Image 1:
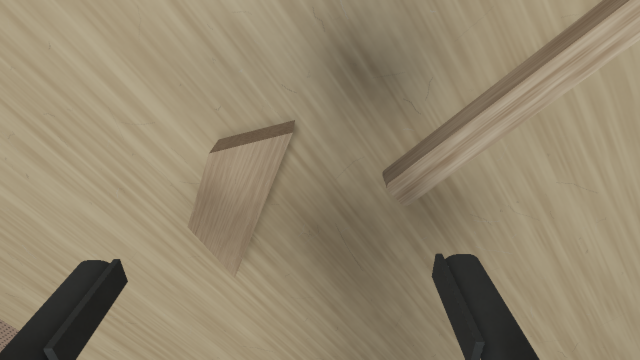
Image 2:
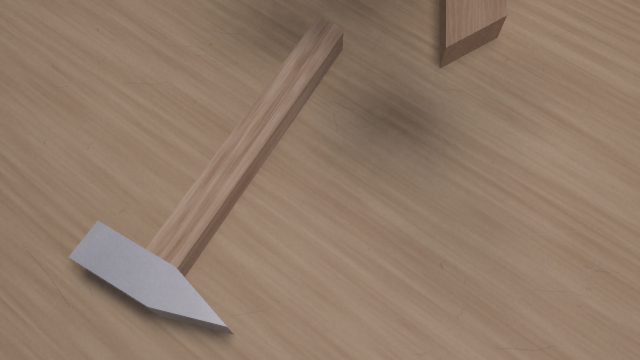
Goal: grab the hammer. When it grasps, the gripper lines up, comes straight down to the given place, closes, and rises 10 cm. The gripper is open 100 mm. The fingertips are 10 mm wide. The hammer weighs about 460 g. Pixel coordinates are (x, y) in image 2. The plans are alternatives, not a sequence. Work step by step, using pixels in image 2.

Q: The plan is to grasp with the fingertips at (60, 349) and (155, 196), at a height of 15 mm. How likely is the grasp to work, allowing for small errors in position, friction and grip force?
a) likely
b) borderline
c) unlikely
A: Way in: clear.
The fingers overlap it by 11 mm from their tips.
Width at the pads: 26 mm
Once gripped, the pads press on it head-on.
Weight: about 460 g
Center of mass: (159, 259), 25 mm horizontally from the middle of where it's gripped
The pads can hold that.
Answer: a

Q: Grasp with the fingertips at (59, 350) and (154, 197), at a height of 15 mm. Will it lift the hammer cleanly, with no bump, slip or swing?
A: Way in: clear.
The fingers overlap it by 10 mm from their tips.
Width at the pads: 25 mm
Once gripped, the pads press on it head-on.
Weight: about 460 g
Center of mass: (159, 259), 25 mm horizontally from the middle of where it's gripped
The pads can hold that.
Answer: Yes
